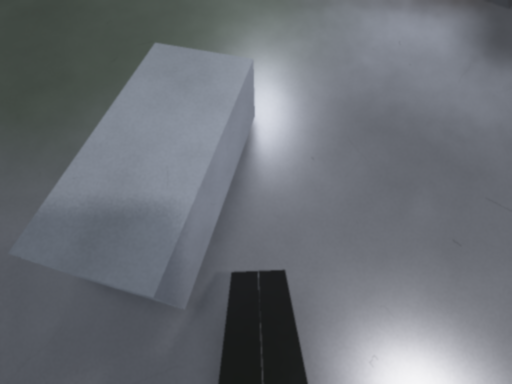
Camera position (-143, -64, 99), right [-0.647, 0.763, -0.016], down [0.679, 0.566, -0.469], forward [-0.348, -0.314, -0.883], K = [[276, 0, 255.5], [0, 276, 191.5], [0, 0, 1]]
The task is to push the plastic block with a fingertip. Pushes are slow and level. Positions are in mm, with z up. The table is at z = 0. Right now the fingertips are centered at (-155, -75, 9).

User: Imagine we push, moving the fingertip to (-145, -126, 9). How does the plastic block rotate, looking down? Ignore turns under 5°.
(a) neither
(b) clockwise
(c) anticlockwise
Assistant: b

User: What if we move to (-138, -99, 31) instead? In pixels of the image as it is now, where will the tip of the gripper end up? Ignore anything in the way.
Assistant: (142, 256)
